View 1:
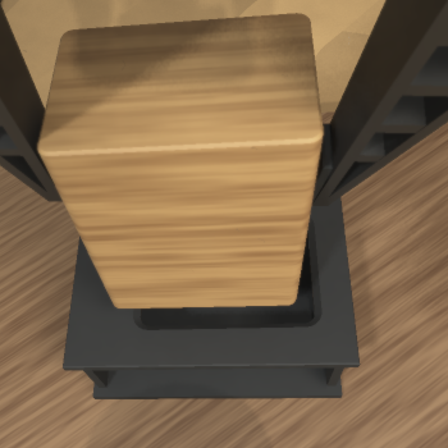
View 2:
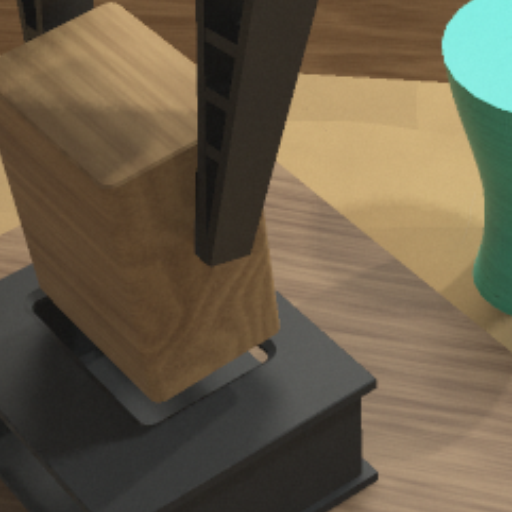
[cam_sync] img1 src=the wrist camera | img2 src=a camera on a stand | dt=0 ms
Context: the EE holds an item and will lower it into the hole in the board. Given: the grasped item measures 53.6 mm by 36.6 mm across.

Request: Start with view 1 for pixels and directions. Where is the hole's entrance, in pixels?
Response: (225, 269)
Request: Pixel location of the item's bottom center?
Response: (204, 254)
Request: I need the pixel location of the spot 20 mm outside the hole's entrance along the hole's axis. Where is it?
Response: (222, 235)
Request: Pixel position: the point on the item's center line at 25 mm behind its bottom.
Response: (196, 202)
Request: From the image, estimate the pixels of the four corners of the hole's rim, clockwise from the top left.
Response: (145, 223), (307, 217), (315, 320), (138, 324)
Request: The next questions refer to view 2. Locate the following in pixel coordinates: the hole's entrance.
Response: (147, 325)
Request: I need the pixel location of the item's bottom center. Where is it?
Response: (157, 307)
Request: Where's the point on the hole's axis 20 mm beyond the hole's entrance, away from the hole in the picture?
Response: (137, 265)
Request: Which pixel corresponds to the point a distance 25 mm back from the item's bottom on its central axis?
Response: (140, 229)
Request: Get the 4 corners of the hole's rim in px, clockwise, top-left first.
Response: (26, 300), (149, 237), (273, 351), (145, 424)
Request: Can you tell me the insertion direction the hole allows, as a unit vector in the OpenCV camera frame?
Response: [0.03, 0.64, 0.77]
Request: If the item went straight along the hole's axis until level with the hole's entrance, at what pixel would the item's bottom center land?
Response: (162, 338)
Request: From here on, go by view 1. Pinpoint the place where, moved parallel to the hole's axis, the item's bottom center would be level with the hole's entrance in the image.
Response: (206, 271)
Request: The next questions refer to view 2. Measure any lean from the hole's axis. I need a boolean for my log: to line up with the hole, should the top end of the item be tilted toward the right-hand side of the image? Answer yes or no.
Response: yes
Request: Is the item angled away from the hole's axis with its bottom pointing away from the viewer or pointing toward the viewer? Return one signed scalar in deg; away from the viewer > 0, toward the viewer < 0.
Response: 1
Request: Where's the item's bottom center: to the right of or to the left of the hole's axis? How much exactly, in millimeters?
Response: 3.2 mm right
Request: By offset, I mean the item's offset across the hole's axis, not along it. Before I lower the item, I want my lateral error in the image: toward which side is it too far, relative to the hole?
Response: The right.
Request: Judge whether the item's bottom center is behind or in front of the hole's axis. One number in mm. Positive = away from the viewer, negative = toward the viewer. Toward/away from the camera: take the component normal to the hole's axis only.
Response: -5.1
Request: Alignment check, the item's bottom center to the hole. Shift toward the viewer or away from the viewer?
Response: away
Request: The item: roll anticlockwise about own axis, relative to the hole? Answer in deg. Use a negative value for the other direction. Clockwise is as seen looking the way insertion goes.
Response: 0
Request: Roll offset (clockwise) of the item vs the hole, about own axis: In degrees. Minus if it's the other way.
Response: 0
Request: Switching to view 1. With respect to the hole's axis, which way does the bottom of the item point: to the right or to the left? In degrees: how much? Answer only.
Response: 1 degree left
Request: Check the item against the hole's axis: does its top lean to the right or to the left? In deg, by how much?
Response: 1 degree right
